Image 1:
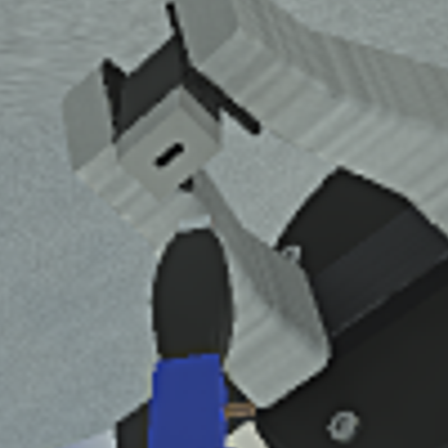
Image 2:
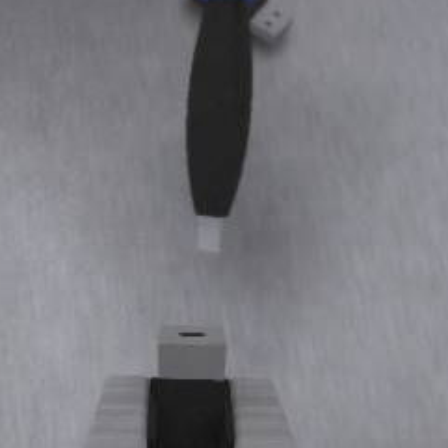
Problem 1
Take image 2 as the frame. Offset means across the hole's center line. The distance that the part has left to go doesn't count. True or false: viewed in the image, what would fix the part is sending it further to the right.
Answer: False

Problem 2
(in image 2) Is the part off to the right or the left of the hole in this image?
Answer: The right

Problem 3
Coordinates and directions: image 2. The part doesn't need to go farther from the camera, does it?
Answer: Yes, it does.

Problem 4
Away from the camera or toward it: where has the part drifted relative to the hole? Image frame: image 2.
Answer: Toward it

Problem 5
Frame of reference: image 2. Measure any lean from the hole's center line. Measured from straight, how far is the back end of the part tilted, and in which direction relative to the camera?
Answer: 4°, away from the camera
